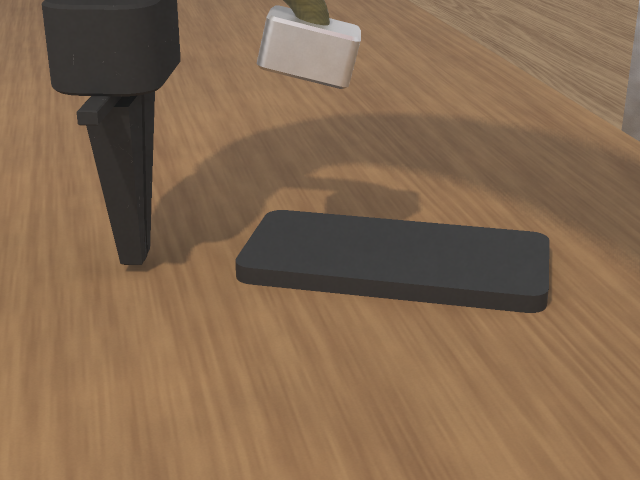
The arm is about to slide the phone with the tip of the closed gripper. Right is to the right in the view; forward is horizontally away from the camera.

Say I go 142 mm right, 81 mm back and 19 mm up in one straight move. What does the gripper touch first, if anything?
Nothing
